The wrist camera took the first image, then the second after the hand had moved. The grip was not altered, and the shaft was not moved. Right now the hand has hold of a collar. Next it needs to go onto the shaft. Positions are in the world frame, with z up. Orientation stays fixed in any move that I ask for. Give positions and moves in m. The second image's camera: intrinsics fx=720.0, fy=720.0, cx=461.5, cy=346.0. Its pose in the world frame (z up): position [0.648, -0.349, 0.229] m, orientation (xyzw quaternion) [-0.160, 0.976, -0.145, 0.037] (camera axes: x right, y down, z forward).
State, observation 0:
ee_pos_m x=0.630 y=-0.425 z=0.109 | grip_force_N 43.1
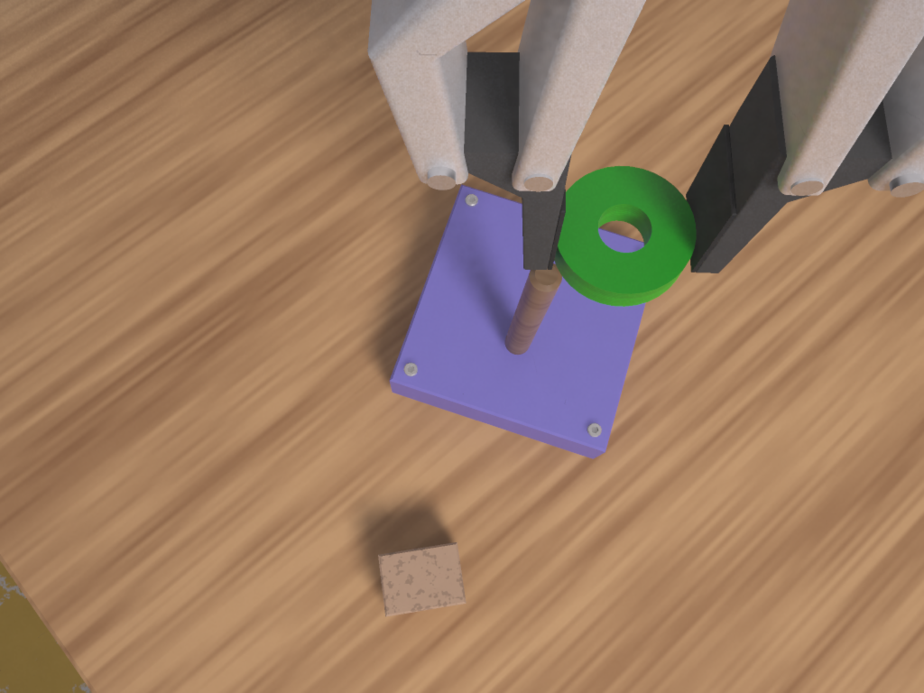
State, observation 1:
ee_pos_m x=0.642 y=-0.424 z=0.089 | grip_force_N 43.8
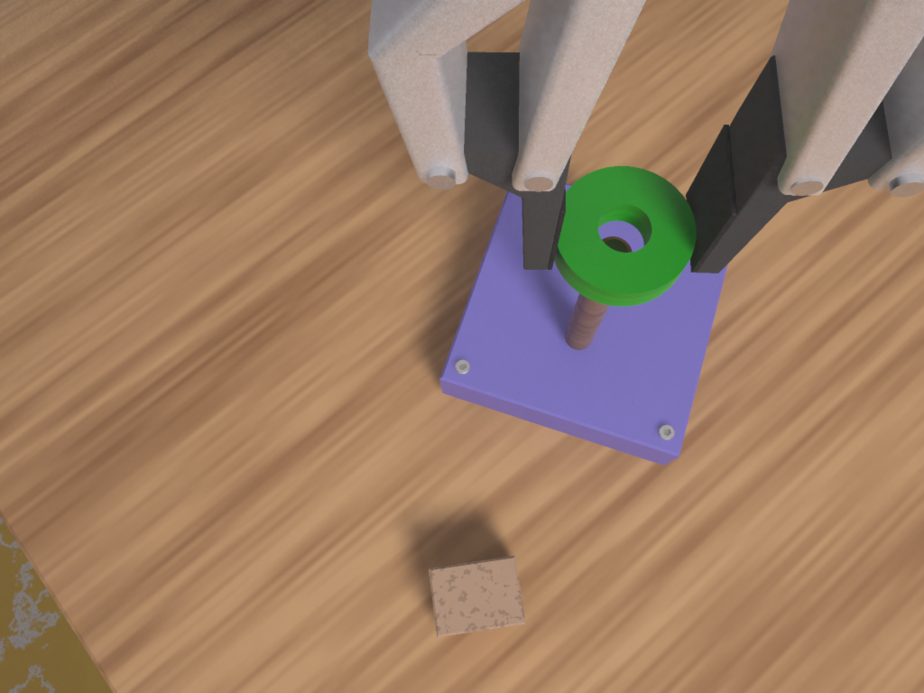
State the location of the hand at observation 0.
x=0.630 y=-0.425 z=0.109
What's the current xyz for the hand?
x=0.642 y=-0.424 z=0.089
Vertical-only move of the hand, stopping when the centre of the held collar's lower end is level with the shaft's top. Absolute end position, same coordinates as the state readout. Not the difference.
x=0.642 y=-0.424 z=0.085
